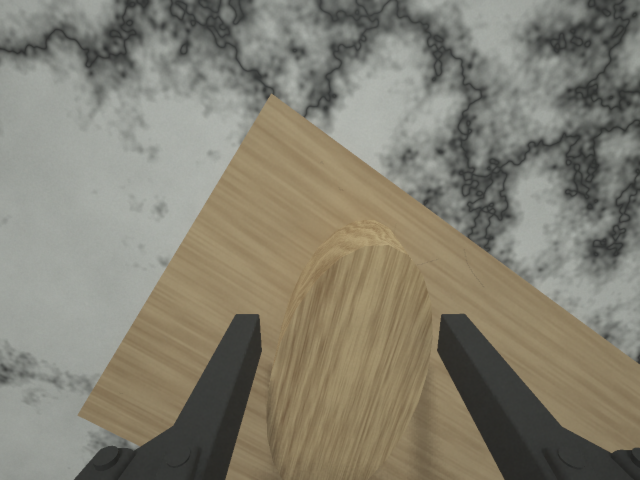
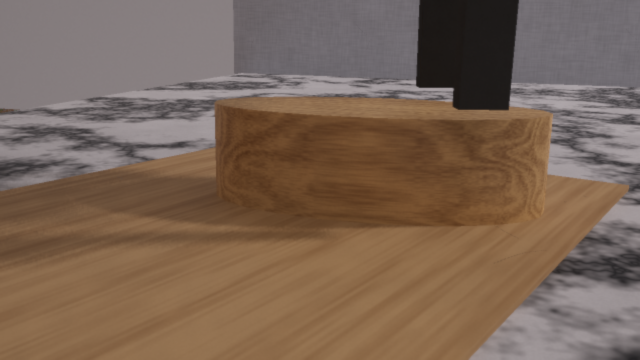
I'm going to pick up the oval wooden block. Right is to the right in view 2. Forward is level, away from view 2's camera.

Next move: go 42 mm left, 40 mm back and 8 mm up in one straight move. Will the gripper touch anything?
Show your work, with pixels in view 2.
Path of the gripper's tip: [454, 96] to [355, 81]
Height above the table: 44 mm to 52 mm
Nothing is in the way.
Answer: No.
